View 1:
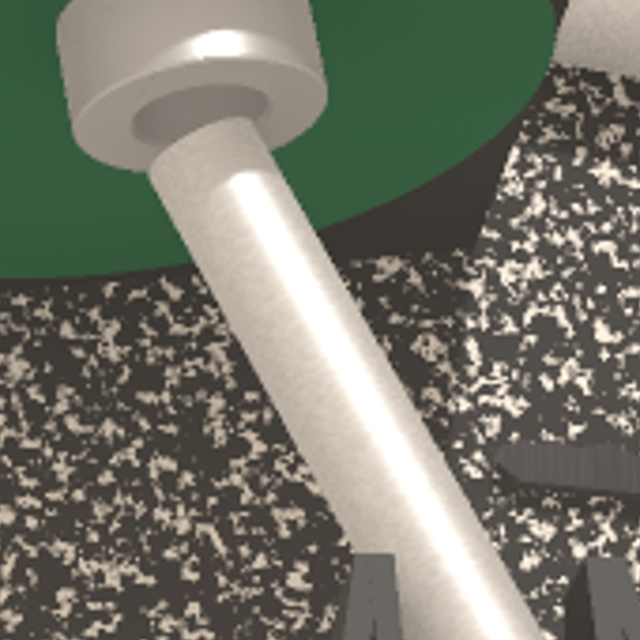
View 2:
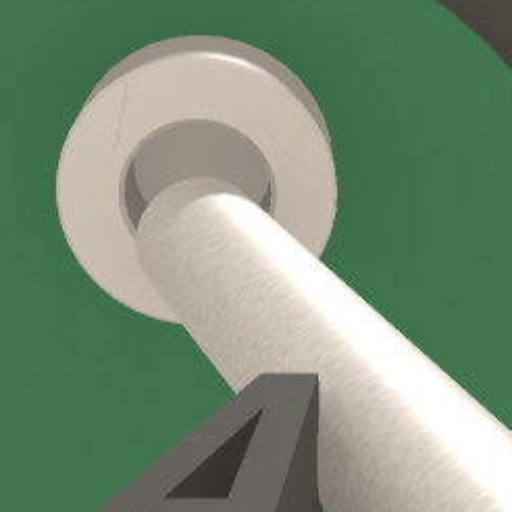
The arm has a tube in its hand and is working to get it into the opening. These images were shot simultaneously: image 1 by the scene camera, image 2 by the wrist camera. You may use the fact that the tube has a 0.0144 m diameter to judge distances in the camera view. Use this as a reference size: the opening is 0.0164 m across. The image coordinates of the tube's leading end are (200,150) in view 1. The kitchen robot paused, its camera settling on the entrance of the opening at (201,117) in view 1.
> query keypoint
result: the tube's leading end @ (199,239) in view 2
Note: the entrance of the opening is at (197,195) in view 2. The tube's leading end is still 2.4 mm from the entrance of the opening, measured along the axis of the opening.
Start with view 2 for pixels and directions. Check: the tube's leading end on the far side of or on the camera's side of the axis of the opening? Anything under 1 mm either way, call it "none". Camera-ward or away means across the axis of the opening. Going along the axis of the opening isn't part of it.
far side
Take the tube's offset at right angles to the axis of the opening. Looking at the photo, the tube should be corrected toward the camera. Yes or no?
Yes
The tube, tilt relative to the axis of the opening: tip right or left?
left
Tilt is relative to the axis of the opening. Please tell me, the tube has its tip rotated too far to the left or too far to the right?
Too far to the left.
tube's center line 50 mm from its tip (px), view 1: (400,506)
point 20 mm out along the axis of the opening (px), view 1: (230,267)
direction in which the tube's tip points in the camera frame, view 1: [-0.39, -0.78, 0.49]
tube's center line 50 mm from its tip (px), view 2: (358,410)
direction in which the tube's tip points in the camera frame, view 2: [-0.41, -0.28, 0.86]
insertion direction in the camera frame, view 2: [-0.11, -0.30, 0.95]
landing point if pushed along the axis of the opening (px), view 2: (200,232)
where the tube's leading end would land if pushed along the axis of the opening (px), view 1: (197,133)
